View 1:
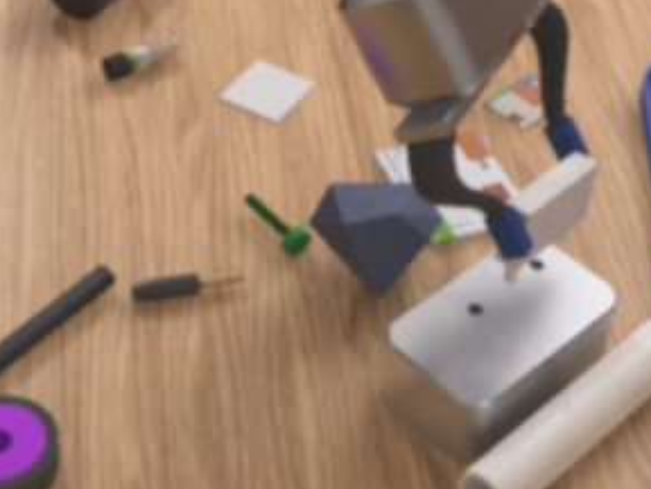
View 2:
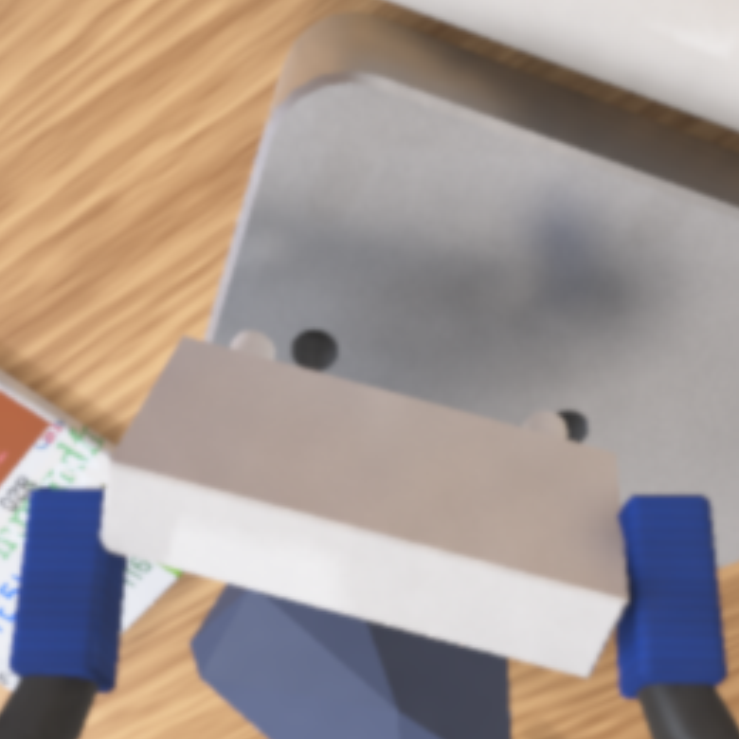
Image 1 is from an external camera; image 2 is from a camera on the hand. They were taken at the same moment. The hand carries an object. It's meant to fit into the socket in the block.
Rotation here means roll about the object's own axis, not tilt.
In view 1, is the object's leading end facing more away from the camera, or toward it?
away

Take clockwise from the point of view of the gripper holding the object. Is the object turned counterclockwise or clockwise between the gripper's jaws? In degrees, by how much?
clockwise, 12°
